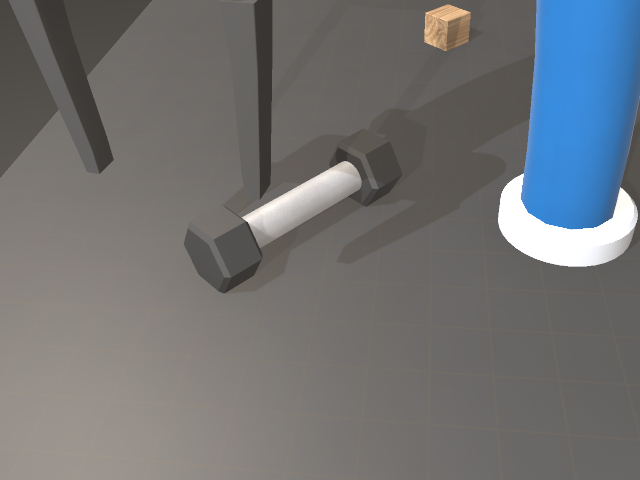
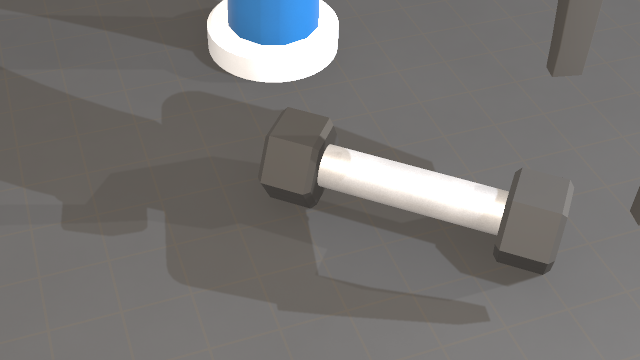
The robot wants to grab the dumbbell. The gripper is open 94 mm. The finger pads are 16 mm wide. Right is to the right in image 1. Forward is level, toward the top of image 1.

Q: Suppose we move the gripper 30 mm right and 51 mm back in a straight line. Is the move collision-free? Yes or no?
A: Yes
